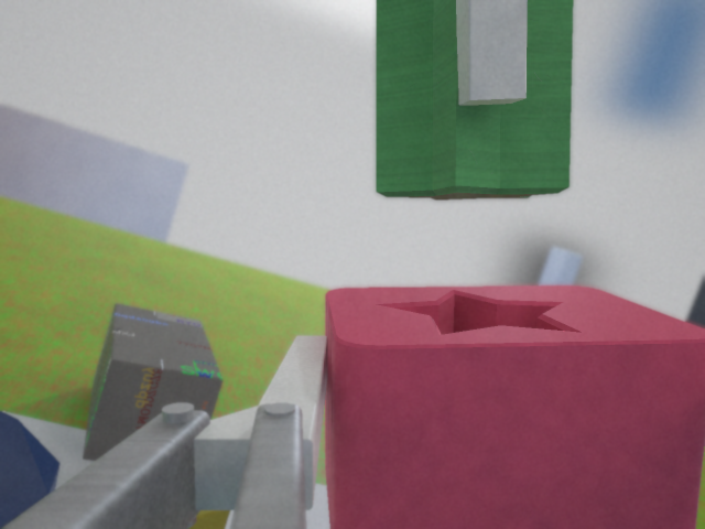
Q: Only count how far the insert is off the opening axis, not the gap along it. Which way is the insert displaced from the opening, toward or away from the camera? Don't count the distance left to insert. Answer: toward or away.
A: toward
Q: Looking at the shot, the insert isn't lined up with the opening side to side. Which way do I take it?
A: Right
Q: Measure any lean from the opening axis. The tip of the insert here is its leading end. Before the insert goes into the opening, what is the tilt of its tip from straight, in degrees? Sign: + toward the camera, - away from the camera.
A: +5°
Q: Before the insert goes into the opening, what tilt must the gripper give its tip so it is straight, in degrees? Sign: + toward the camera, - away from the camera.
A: -5°
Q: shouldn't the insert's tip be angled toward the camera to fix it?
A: no
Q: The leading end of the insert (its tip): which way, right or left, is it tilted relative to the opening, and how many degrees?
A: Right, 2°
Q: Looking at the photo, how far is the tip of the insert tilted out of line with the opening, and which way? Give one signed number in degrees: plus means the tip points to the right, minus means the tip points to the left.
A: 2°
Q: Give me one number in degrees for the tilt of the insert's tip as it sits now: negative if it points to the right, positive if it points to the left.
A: -2°
